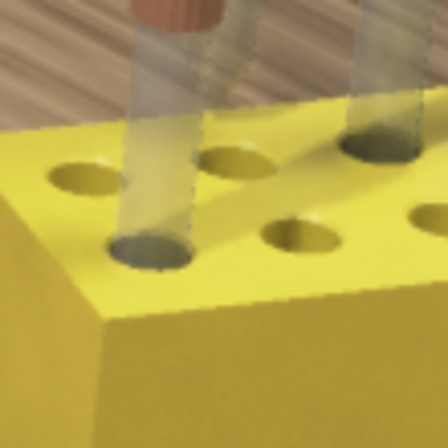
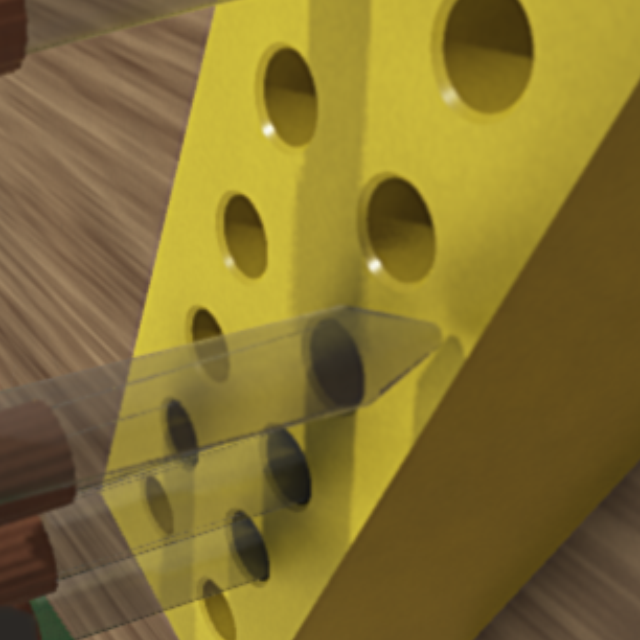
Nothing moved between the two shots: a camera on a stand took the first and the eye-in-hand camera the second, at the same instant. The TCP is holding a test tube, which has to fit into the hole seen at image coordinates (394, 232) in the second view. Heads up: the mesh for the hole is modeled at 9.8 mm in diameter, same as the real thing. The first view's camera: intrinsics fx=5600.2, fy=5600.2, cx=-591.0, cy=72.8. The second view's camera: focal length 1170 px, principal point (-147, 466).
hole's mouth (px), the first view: (234, 160)
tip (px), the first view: (214, 105)
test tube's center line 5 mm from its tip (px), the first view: (217, 70)
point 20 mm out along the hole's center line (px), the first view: (251, 12)
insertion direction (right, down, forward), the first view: [-0.04, 0.90, 0.44]
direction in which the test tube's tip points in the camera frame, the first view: [-0.01, 0.88, 0.48]
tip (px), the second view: (434, 335)
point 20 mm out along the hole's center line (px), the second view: (192, 292)
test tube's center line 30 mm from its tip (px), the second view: (112, 418)
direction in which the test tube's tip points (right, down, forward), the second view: [0.96, -0.25, 0.15]
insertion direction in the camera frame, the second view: [0.95, -0.29, 0.13]
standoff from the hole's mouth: 2.1 mm
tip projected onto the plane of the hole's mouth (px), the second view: (455, 328)
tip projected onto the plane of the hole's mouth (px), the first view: (212, 120)
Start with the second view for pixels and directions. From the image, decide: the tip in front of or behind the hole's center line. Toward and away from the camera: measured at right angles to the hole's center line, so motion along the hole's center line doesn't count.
in front
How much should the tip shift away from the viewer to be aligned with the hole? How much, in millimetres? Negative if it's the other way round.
+4.4
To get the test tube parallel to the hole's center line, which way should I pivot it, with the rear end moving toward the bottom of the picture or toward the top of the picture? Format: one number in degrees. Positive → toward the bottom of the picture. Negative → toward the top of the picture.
+3
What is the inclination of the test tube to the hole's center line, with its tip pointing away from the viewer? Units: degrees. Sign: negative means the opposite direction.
+1
